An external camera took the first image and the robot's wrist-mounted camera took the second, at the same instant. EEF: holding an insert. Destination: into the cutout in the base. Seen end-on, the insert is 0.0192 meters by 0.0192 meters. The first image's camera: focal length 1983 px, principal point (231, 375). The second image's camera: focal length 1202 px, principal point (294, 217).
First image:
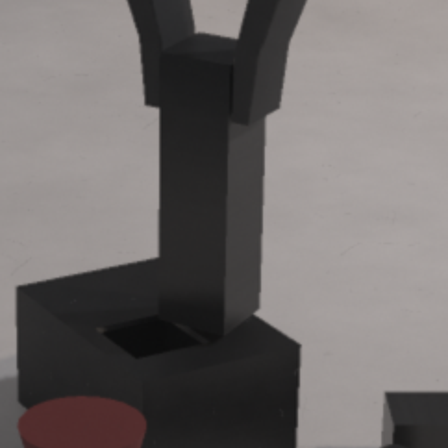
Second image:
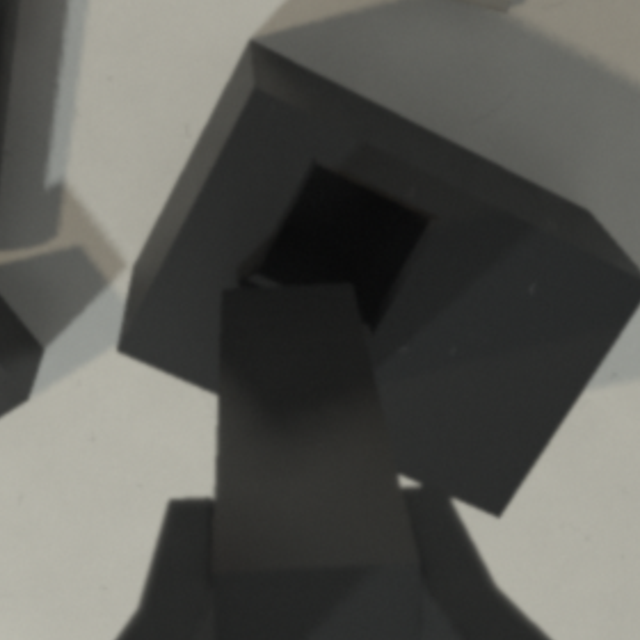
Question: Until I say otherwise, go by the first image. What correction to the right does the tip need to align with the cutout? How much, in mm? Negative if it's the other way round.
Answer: -14.6
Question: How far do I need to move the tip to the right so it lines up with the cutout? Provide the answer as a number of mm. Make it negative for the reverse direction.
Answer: -14.6
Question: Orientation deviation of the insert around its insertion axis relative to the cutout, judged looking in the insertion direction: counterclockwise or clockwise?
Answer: counterclockwise
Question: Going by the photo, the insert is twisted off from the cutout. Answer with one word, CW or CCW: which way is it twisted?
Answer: CCW
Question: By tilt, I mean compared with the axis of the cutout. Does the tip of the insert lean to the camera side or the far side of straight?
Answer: It leans to the far side, by 1.6°.
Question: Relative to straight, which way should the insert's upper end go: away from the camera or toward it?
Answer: Its upper end should go away from the camera.
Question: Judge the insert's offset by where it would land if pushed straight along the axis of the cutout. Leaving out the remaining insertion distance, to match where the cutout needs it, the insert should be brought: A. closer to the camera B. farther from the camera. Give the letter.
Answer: A
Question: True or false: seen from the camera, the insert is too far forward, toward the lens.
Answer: False
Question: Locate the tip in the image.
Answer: (209, 313)
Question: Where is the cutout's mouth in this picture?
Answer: (151, 335)
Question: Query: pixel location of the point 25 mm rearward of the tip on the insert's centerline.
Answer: (211, 223)
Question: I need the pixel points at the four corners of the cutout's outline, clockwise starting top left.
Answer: (99, 329), (165, 314), (204, 341), (137, 357)
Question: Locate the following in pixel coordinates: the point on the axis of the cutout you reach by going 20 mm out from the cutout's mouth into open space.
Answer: (152, 262)
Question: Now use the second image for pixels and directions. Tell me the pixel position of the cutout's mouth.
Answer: (344, 249)
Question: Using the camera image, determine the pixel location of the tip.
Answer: (288, 345)
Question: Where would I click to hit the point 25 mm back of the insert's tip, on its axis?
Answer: (296, 425)
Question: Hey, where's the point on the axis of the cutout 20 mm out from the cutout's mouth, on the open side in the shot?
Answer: (358, 303)
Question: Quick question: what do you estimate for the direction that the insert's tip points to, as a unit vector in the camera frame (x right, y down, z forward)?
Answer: [-0.04, -0.31, 0.95]
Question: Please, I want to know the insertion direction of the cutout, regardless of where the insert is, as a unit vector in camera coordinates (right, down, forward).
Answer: [-0.05, -0.34, 0.94]
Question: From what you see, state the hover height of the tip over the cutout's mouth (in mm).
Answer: 2.8
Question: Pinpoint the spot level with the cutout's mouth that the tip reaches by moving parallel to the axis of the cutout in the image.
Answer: (287, 337)
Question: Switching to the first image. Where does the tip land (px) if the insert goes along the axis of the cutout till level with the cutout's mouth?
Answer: (209, 323)
